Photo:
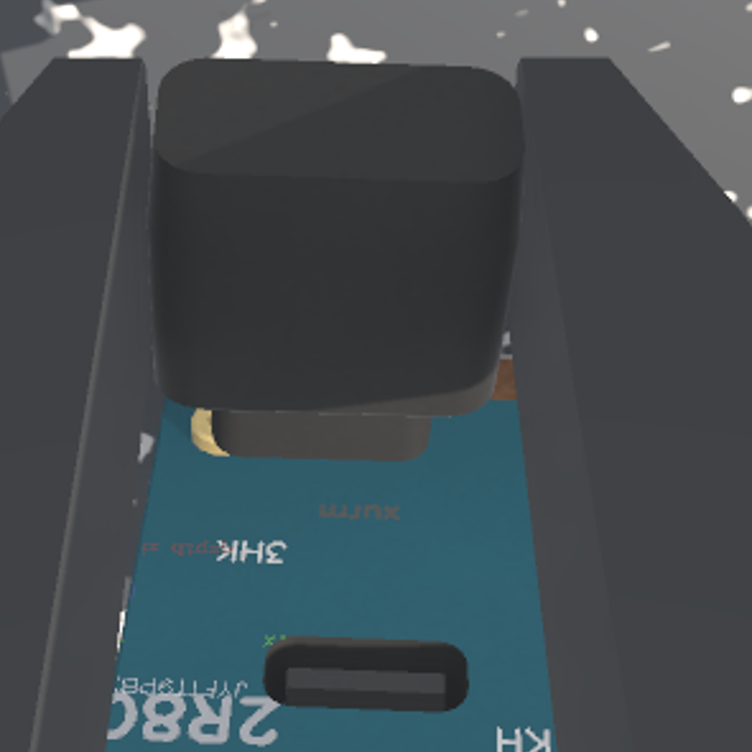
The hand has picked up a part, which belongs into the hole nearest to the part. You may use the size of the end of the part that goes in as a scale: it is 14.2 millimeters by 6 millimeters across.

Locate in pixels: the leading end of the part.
(320, 424)

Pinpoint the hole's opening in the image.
(365, 673)

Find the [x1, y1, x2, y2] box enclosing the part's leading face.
[212, 387, 428, 463]

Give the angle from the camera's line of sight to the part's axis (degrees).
37.5°

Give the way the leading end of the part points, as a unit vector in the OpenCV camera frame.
[-0.04, 0.69, 0.72]

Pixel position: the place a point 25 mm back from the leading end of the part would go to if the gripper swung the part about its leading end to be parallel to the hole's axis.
(319, 104)

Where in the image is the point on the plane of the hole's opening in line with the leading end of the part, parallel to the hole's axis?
(321, 641)

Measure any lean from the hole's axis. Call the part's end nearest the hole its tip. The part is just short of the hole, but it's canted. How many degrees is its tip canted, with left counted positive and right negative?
+2.5°

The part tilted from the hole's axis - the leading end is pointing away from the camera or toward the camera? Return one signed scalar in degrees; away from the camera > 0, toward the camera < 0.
+9.6

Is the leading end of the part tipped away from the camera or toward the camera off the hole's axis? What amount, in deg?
Away, 9.6°

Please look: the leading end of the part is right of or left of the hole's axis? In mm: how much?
Left, 3.2 mm

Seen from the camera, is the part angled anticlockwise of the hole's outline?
Yes

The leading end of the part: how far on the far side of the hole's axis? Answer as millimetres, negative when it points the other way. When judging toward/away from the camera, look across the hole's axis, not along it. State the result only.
+2.9
